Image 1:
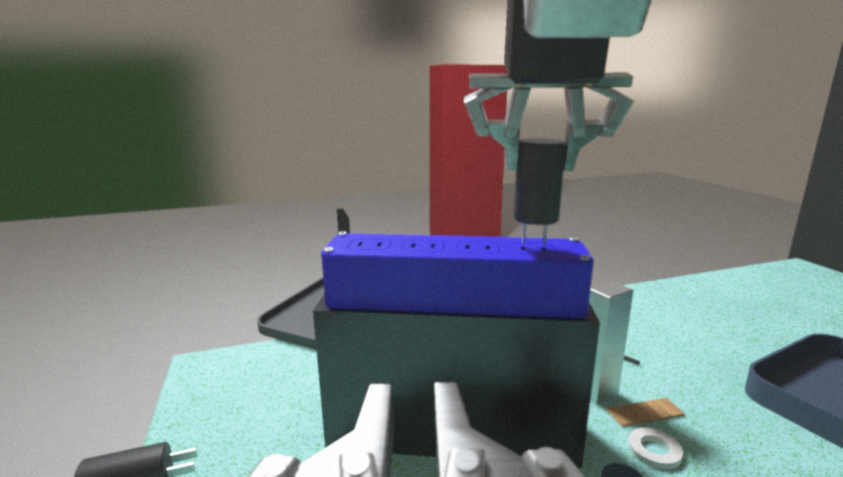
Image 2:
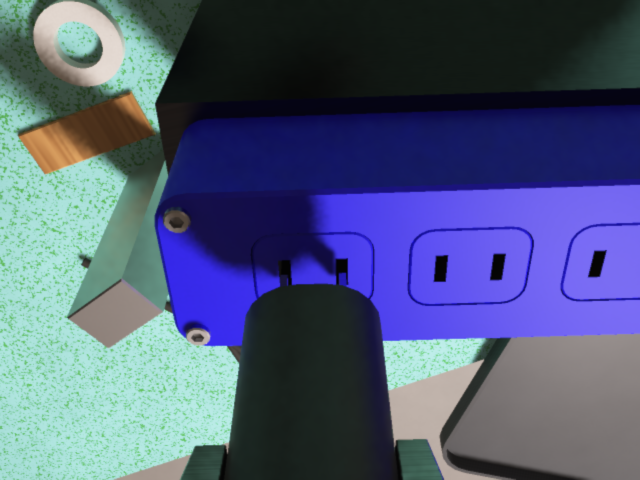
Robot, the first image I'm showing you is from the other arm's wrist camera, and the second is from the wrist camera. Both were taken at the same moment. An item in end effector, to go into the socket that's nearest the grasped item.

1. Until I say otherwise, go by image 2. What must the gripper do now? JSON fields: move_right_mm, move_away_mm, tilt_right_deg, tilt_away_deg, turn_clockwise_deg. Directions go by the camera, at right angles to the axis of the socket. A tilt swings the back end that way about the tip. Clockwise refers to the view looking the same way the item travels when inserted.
{"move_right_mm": -0.1, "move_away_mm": -0.5, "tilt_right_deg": 0, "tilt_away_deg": 0, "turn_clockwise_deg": 0}
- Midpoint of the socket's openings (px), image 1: (533, 248)
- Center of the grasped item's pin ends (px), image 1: (533, 243)
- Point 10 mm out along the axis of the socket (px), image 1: (534, 233)
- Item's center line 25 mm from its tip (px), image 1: (536, 204)
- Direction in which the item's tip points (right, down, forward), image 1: [0.00, 0.95, 0.32]
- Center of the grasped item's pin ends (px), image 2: (313, 284)
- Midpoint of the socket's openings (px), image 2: (313, 272)
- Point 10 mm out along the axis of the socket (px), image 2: (313, 302)
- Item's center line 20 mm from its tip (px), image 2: (313, 348)
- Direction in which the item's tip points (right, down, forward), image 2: [-0.01, -0.57, 0.82]
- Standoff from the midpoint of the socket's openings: 3.4 mm
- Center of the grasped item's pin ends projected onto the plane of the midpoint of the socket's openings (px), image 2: (313, 274)
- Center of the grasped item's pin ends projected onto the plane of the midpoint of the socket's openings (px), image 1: (533, 248)

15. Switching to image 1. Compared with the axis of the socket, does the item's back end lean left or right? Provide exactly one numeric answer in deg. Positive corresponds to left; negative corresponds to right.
-0.3

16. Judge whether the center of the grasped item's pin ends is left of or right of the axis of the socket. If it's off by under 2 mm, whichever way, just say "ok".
ok
